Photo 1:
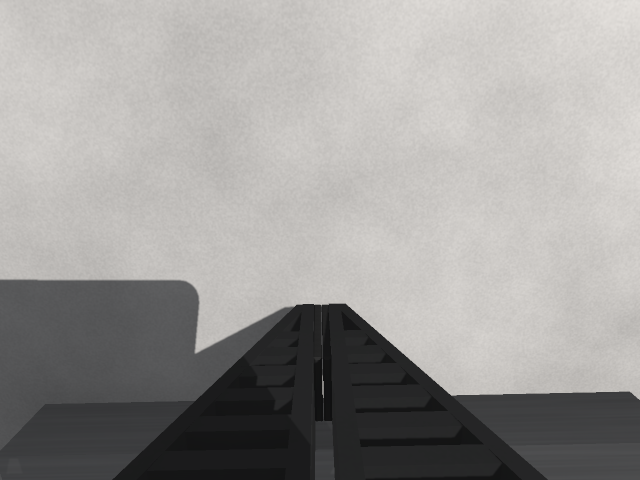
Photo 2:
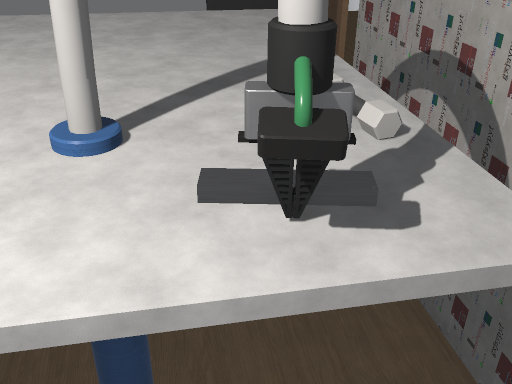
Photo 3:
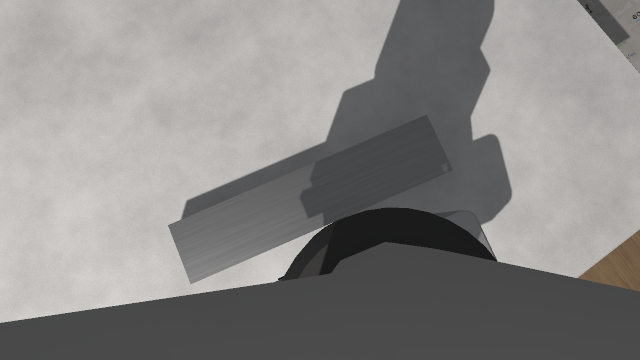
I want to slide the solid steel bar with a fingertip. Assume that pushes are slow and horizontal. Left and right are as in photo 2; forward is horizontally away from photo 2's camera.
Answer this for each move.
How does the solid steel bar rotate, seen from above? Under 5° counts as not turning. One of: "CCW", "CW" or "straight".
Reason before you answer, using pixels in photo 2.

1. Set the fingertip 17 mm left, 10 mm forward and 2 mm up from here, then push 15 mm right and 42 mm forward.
Center of mass: [286, 186]
Path: [274, 206] to [287, 186]
The line of the push goes through the center of mass.
That leaves almost no lever to turn it.
Answer: straight
